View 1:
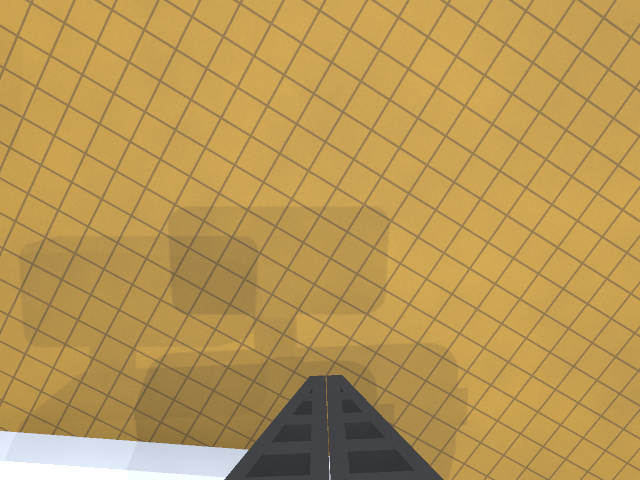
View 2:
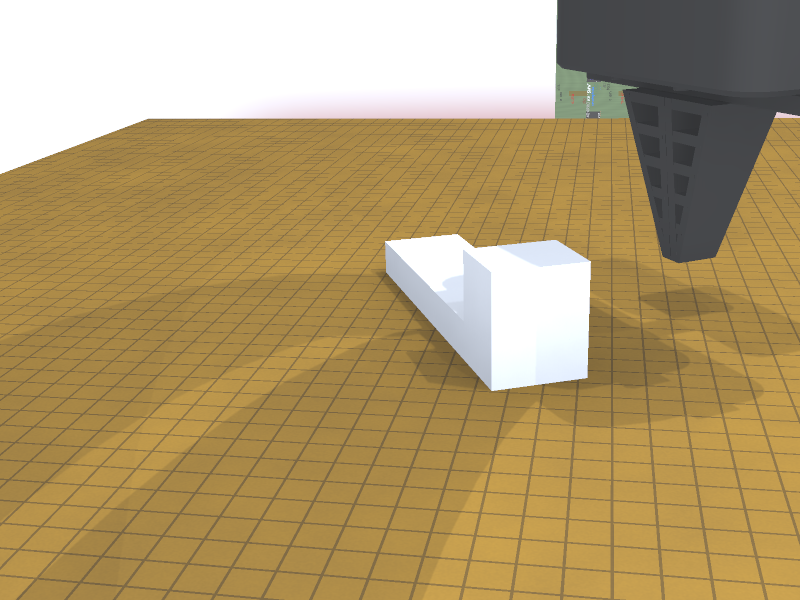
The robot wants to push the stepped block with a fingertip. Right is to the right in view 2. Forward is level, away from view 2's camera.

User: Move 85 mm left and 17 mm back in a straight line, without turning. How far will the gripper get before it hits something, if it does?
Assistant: About 36 mm
